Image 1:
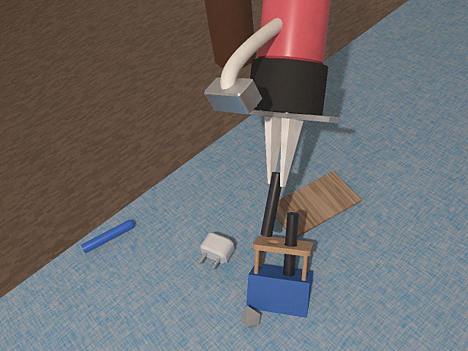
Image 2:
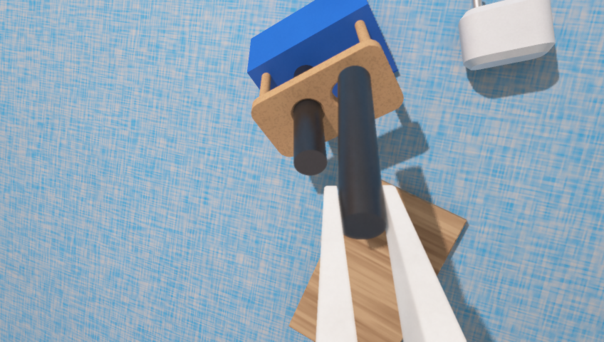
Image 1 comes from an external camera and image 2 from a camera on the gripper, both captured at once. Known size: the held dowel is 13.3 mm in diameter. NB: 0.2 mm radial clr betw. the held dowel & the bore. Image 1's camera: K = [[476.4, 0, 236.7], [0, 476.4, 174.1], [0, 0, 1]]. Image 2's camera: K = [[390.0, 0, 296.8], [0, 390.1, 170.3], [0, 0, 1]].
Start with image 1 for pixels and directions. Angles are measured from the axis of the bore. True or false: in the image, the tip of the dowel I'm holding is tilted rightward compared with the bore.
False
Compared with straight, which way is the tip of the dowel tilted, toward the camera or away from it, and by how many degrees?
Toward the camera, 2°
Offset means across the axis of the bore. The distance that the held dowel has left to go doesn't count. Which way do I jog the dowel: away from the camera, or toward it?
away
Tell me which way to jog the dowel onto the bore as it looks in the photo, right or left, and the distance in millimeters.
Right, 8.4 millimeters
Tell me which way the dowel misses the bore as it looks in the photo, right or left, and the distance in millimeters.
Left, 8.4 millimeters
